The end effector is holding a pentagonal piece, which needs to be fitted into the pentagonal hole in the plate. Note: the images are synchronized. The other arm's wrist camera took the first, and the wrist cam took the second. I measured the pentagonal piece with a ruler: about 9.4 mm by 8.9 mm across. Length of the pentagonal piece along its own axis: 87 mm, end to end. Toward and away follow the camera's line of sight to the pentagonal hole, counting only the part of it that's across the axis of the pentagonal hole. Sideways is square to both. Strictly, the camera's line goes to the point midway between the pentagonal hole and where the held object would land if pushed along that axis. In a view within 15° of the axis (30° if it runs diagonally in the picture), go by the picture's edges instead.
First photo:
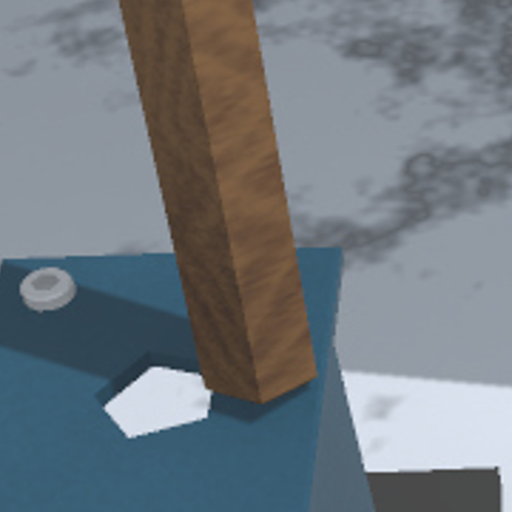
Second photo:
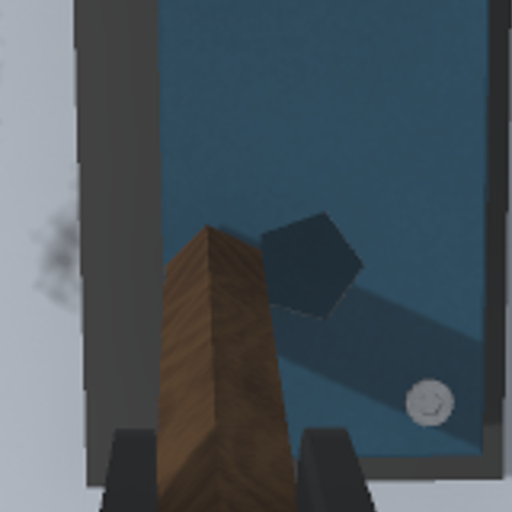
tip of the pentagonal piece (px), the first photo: [262, 378]
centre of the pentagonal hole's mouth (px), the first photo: [158, 392]
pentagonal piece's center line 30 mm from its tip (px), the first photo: [195, 41]
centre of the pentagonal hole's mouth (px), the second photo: [308, 267]
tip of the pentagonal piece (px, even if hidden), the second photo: [215, 272]
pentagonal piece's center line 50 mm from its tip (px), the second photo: [226, 463]
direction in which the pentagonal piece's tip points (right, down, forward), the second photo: [0.03, -0.39, 0.92]
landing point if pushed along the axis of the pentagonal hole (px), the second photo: [215, 271]
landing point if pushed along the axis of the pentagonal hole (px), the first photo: [264, 386]

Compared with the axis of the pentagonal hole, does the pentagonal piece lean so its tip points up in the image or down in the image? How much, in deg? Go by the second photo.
up, 12°

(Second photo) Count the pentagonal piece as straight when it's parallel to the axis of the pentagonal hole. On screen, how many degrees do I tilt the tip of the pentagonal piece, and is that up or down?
12°, down

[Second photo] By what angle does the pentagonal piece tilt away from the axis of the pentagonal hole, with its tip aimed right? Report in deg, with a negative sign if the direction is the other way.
1

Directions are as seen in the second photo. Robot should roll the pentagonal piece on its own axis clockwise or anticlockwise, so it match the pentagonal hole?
clockwise
